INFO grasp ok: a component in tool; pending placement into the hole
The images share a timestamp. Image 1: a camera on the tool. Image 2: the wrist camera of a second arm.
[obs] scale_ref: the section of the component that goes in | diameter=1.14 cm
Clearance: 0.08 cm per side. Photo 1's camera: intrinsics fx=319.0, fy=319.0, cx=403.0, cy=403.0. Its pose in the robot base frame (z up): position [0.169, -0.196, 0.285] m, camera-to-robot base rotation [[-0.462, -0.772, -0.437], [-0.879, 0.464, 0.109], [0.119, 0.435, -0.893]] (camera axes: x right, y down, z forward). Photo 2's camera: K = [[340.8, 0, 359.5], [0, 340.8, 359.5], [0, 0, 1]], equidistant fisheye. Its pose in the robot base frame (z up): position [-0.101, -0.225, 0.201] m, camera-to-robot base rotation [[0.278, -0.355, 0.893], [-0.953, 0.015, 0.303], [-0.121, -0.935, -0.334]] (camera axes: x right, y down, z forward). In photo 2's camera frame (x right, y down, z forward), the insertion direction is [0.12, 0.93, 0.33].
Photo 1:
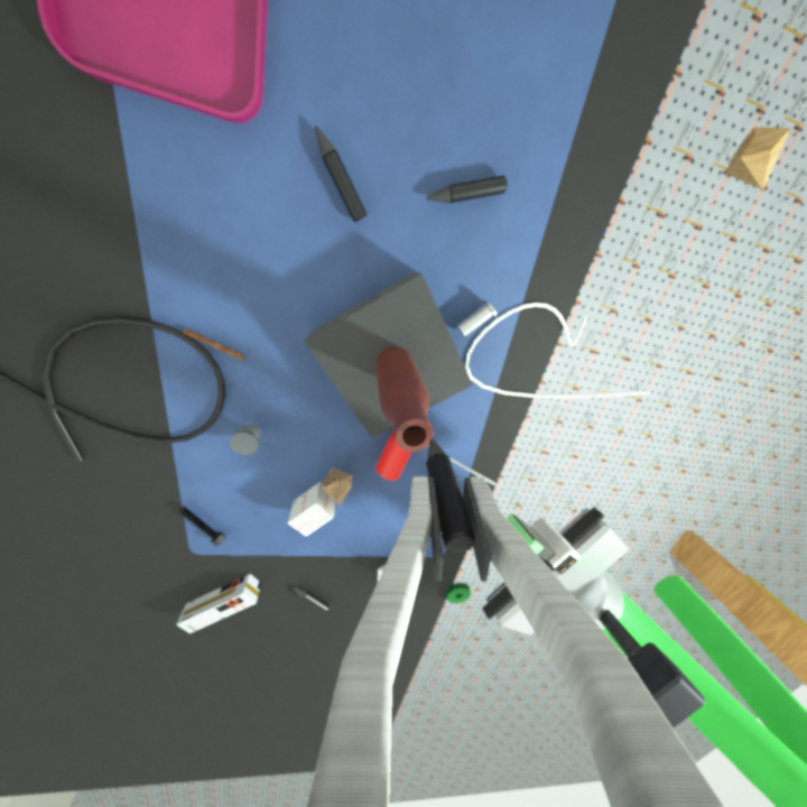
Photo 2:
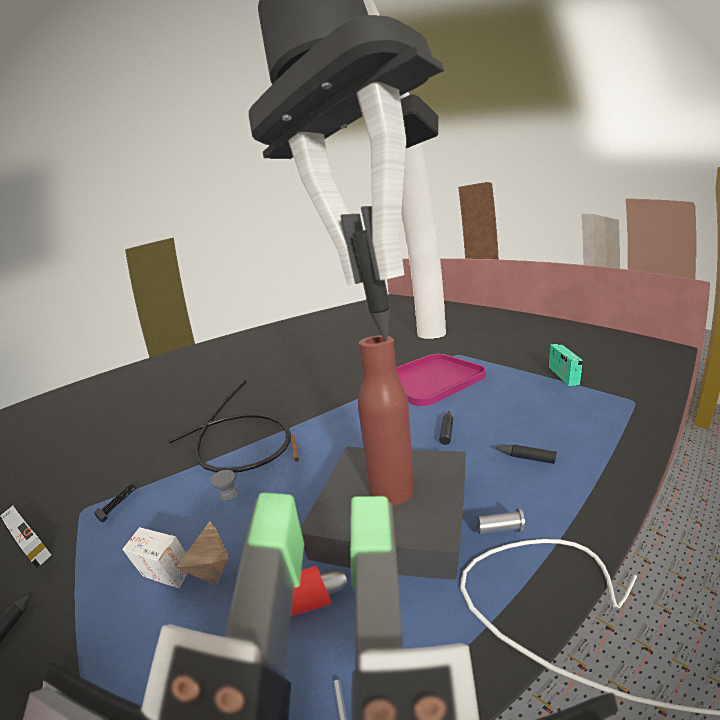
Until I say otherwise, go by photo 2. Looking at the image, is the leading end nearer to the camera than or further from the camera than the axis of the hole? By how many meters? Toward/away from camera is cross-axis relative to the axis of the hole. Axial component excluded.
0.0072 m nearer
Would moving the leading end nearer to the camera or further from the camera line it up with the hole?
further
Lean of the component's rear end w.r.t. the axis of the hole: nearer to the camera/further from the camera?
nearer
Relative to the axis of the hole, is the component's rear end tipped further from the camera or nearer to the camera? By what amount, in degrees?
3 degrees nearer
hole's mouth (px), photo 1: (414, 436)
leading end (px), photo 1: (432, 440)
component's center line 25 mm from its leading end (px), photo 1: (441, 474)
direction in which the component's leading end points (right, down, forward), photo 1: [-0.09, -0.53, 0.84]
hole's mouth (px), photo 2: (376, 340)
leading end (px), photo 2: (385, 338)
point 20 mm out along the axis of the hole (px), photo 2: (372, 306)
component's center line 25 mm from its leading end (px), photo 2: (376, 295)
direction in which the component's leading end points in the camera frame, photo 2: [0.21, 0.90, 0.38]
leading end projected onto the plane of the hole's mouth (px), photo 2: (386, 342)
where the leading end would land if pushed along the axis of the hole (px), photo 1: (431, 437)
